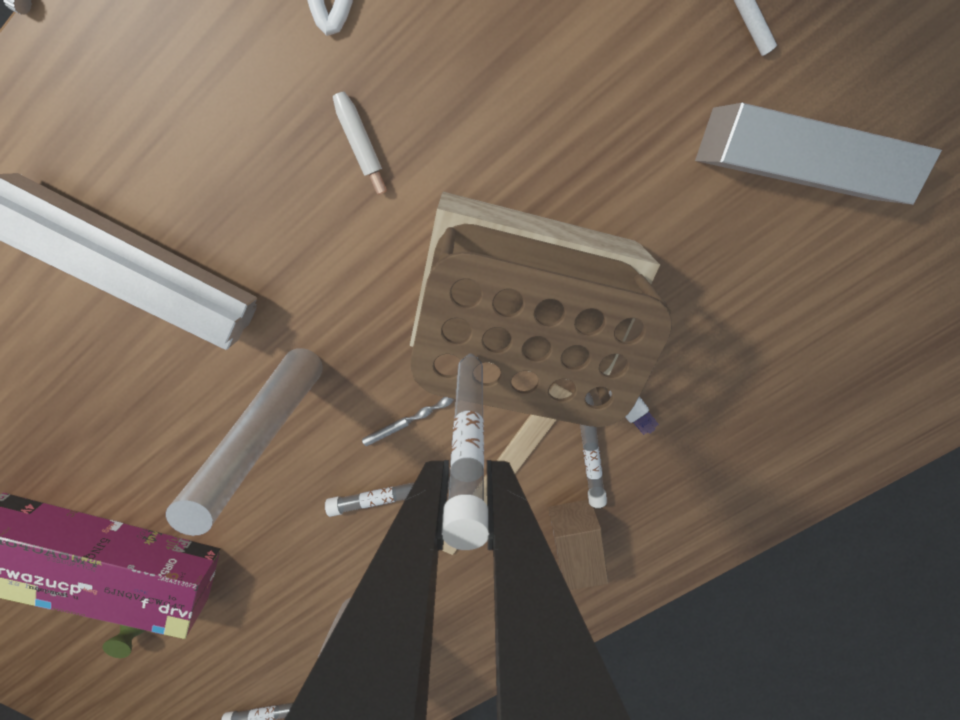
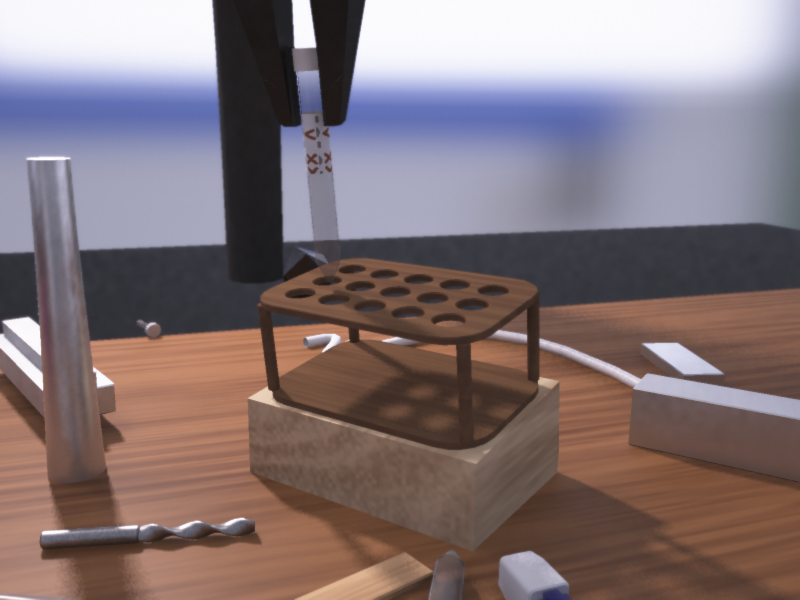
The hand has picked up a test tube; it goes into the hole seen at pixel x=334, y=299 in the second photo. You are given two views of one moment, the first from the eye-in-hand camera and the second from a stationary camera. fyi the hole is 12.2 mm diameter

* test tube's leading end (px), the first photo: (471, 355)
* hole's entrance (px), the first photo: (486, 375)
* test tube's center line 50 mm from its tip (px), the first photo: (468, 431)
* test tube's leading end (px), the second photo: (330, 281)
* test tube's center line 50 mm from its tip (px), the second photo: (318, 159)
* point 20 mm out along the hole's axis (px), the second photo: (329, 250)
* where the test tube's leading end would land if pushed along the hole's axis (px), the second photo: (330, 288)
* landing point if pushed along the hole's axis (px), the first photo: (471, 352)

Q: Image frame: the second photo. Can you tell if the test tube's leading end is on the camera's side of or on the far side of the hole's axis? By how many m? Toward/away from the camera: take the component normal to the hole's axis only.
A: far side, 0.013 m

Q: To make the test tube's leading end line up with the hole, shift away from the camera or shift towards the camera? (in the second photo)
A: towards

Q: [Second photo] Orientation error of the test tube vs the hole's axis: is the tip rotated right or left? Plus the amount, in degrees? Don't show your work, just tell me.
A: 0°

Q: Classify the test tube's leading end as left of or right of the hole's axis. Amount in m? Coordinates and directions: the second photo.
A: left, 0.001 m
